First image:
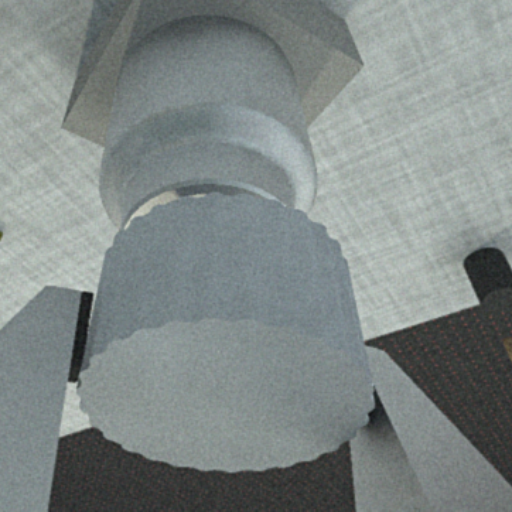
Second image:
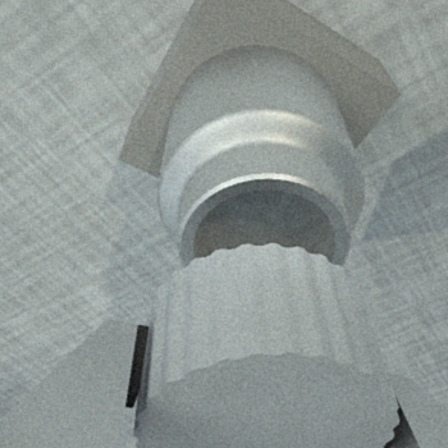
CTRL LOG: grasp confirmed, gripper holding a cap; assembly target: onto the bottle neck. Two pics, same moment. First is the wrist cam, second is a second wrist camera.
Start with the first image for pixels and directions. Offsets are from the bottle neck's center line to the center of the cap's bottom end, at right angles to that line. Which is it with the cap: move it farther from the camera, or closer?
Move it farther from the camera, 9 mm.
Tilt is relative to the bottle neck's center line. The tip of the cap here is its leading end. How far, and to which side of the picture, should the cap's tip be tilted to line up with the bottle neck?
2° to the left
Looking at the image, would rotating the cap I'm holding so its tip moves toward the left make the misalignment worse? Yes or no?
No
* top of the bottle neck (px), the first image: (208, 248)
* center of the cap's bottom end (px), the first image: (223, 283)
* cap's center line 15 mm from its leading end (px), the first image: (223, 345)
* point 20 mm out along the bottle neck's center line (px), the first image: (210, 317)
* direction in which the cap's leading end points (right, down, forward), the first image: [0.05, -0.64, 0.77]
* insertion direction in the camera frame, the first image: [0.01, -0.66, 0.76]
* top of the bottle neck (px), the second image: (264, 248)
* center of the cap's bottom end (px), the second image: (255, 325)
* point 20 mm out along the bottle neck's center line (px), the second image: (269, 307)
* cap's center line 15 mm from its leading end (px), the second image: (261, 380)
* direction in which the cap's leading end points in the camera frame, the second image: [-0.05, -0.62, 0.79]
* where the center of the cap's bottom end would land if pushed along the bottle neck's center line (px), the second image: (253, 274)
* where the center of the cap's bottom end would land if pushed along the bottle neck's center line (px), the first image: (221, 223)
